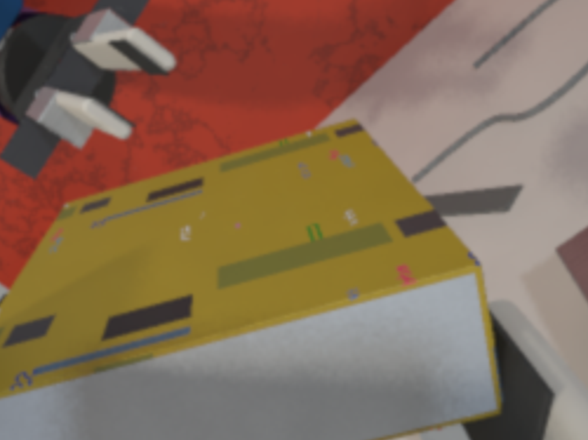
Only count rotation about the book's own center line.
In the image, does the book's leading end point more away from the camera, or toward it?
away
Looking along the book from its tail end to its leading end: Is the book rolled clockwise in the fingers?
no
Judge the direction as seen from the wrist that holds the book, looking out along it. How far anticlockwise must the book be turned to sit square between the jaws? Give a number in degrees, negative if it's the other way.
-17
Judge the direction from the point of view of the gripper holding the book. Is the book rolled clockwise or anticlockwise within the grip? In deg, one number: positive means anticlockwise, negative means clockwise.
17
